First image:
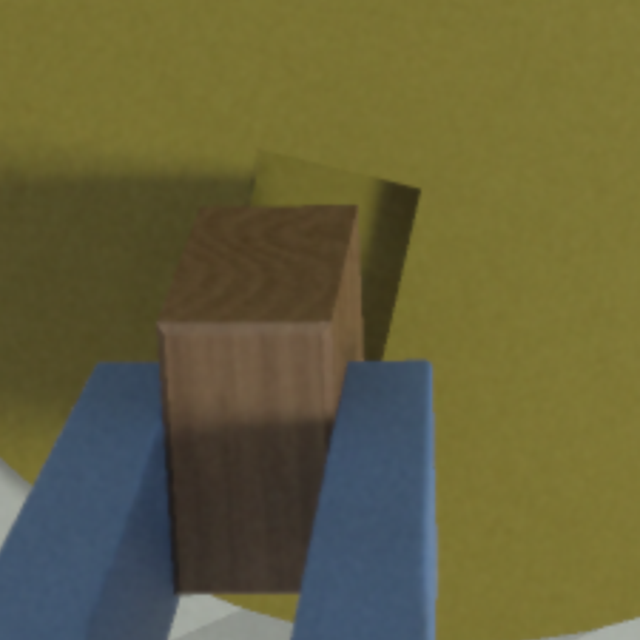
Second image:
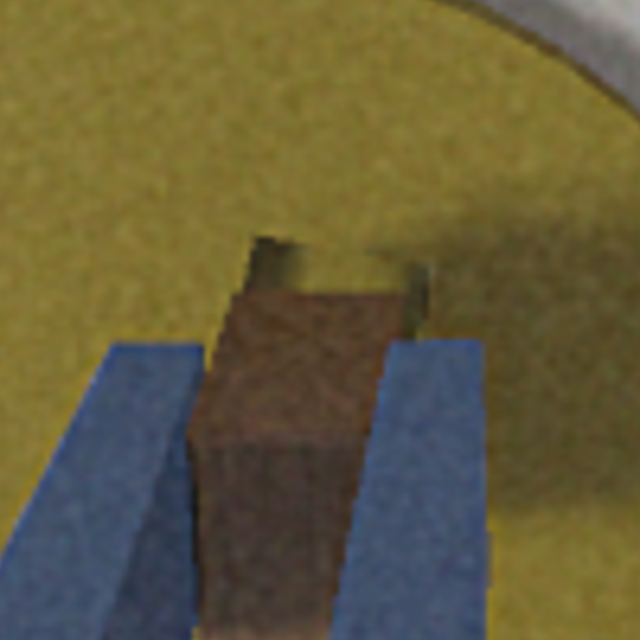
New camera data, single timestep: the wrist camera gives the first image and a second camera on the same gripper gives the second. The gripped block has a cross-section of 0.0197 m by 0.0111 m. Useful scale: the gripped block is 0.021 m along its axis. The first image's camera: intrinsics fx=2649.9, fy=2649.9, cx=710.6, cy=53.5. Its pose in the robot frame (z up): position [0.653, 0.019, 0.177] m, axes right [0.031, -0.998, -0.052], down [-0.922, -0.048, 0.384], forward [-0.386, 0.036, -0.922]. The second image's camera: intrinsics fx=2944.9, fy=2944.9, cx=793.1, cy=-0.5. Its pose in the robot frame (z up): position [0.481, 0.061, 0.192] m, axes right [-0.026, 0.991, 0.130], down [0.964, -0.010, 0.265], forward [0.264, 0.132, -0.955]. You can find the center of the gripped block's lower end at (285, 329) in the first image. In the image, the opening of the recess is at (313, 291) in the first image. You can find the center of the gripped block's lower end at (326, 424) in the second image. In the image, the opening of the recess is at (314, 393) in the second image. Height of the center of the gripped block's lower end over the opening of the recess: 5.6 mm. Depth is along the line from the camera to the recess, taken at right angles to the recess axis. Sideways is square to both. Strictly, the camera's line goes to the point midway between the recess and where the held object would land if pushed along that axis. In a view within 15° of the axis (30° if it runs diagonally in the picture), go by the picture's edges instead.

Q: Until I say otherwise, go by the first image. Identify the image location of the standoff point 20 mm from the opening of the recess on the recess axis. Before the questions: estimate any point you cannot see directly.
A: (256, 431)

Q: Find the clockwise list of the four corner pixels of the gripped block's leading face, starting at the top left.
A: (210, 210), (350, 209), (359, 444), (222, 445)

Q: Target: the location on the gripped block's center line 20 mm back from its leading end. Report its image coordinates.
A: (251, 459)

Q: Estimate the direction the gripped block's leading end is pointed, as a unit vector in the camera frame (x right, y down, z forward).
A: [-0.04, -0.33, 0.94]

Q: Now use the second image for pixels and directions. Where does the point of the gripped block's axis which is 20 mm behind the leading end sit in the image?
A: (289, 580)

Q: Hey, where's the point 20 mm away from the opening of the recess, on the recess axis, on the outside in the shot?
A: (306, 522)

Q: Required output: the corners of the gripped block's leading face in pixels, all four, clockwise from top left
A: (243, 296), (397, 295), (406, 548), (257, 549)

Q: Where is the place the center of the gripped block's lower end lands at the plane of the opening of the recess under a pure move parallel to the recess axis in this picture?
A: (328, 391)

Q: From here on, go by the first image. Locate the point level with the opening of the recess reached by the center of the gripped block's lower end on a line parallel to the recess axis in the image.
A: (301, 293)

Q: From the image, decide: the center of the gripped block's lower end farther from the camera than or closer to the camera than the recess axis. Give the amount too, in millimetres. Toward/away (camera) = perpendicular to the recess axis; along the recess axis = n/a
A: farther, 0.5 mm

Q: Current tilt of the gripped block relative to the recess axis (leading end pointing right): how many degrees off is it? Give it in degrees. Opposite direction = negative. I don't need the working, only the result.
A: -3

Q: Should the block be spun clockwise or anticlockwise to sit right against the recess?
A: clockwise

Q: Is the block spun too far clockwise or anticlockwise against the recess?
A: anticlockwise

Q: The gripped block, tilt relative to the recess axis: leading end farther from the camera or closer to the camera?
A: farther

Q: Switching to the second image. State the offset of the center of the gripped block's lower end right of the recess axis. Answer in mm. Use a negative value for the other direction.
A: 0.9
